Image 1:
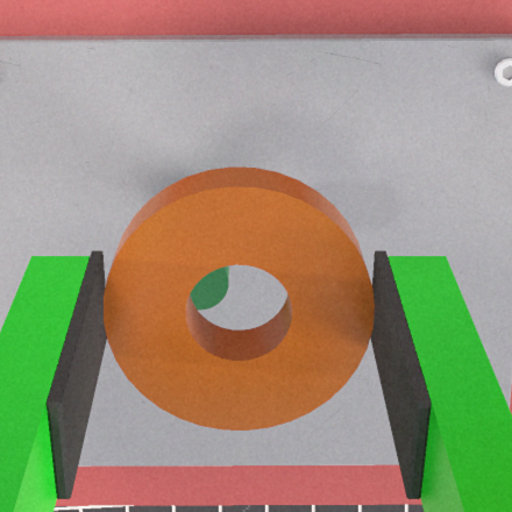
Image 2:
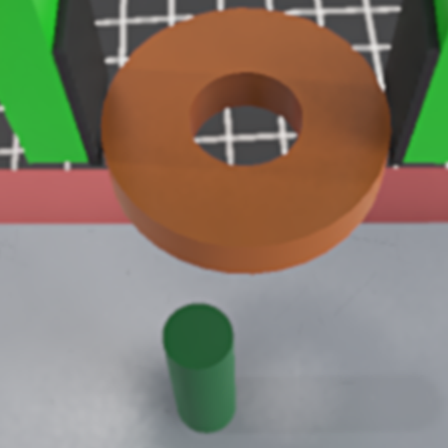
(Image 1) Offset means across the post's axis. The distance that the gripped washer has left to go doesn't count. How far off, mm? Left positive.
-5.0 mm
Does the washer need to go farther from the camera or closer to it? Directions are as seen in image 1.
Farther from the camera, by 11.9 mm.
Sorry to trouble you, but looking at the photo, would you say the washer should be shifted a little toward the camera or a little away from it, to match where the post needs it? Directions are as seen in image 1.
away
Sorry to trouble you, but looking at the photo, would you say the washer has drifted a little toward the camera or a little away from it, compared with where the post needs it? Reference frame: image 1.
toward
